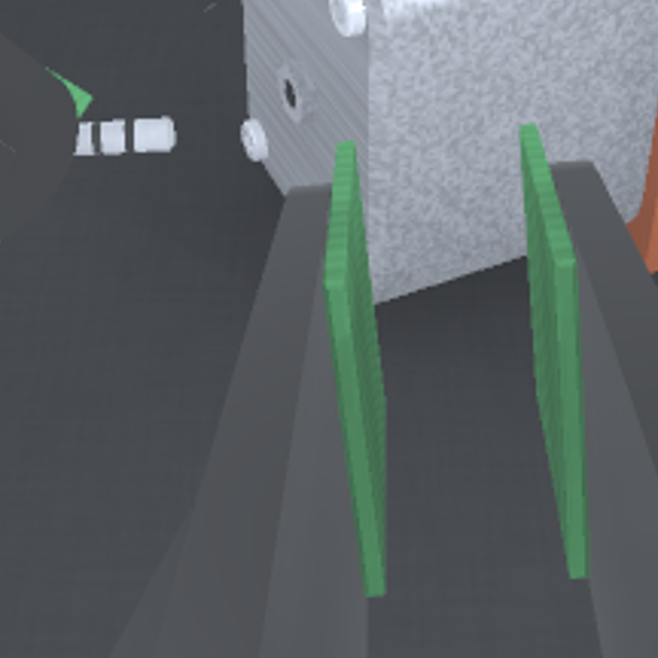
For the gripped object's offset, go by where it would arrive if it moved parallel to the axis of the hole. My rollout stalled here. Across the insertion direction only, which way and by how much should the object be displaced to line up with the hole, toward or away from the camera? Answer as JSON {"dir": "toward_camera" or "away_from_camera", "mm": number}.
{"dir": "away_from_camera", "mm": 19.3}
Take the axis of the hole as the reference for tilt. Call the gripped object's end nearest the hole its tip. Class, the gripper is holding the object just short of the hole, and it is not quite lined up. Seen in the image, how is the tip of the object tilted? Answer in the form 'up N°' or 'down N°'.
down 12°
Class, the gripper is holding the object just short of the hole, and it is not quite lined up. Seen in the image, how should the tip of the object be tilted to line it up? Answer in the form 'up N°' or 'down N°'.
up 12°
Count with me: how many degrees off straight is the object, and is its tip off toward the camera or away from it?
16 degrees, toward the camera.
